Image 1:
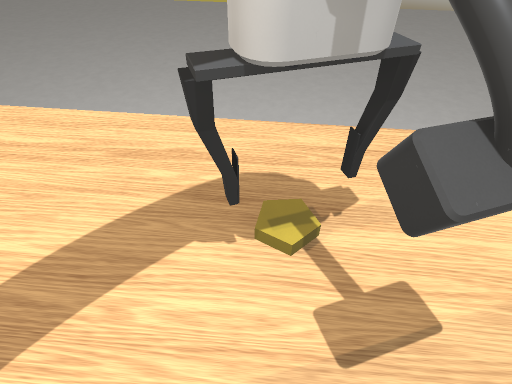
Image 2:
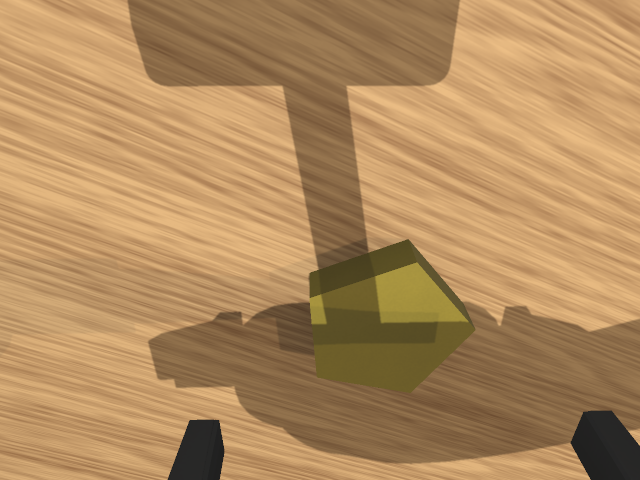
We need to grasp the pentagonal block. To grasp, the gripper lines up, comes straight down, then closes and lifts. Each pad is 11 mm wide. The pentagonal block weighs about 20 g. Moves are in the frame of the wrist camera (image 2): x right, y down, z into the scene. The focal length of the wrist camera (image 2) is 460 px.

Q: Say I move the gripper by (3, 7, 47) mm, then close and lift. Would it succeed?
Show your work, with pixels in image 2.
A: Open fingertips: (261, 396) and (507, 391)
Their height above the table: 10 mm
Way in: clear.
The fingers overlap it by 3 mm from their tips.
They only catch its edge, so the first finger pushes it aside.
Answer: No.
